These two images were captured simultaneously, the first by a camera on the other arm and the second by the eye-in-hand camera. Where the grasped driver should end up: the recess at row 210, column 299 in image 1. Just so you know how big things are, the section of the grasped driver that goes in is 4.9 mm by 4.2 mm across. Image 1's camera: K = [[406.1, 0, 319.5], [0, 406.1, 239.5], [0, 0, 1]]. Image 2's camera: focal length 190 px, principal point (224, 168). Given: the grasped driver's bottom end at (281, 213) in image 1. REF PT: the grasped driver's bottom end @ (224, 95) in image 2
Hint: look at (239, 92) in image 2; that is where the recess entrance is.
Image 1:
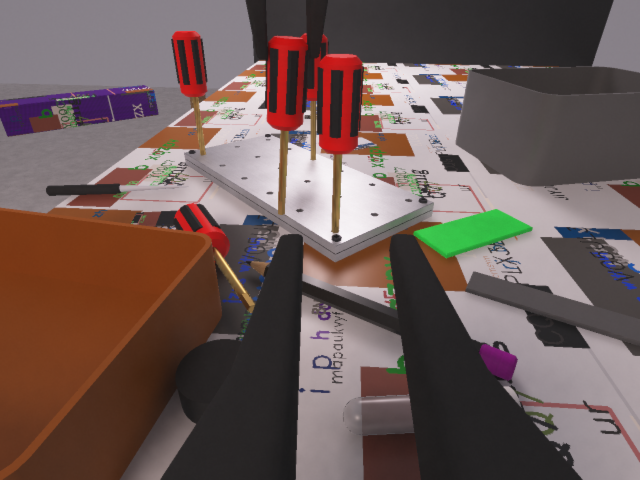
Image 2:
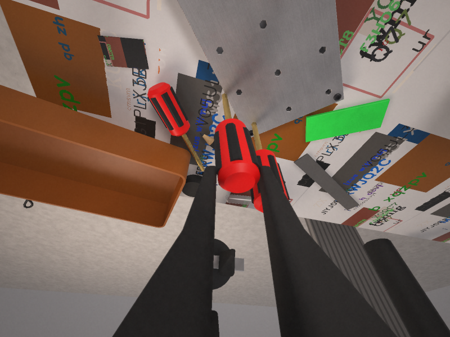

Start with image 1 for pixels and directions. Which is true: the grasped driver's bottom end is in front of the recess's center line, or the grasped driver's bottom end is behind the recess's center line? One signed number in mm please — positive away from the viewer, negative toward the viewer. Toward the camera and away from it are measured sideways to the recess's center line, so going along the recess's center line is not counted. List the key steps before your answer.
Image 1: tip at (281, 213), recess at (299, 210)
Image 2: tip at (224, 95), recess at (239, 92)
Let g be the gap along the axis, d the offset away from image 1's camera, and s the offset to the right in image 1
s ≈ -12.2 mm
In image 1 it looks -2.0 mm out along the axis: 0.89 g + 0.45 d + 0.01 s = -2.0
In image 2 it looks 0.5 mm out along the axis: 0.37 g - 0.88 d + 0.31 s = 0.5
Solving: g = 0.3 mm, d = -4.7 mm
=> -4.7
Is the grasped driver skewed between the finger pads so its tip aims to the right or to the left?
left
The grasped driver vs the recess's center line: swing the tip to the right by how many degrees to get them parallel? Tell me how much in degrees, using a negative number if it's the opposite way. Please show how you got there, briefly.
Tip at (281, 213)
50 mm back along its center line: (284, 138)
If it were straight, that would be at (277, 138)
The difference has a component of 6.3 px to the right
At about 1.71 px/mm, that's 6.3 / 1.71 = 3.7 mm
Its rear end leans asin(3.7 / 50) = 4° that way, so its tip points to the left
=> 4
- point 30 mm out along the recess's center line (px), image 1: (299, 167)
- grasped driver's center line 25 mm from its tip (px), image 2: (226, 108)
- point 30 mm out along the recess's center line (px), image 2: (241, 107)
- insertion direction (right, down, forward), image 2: [0.00, -0.68, 0.73]
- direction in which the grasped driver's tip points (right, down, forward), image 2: [-0.07, -0.69, 0.72]
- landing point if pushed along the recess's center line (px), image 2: (224, 95)
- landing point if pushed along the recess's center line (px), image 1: (281, 214)
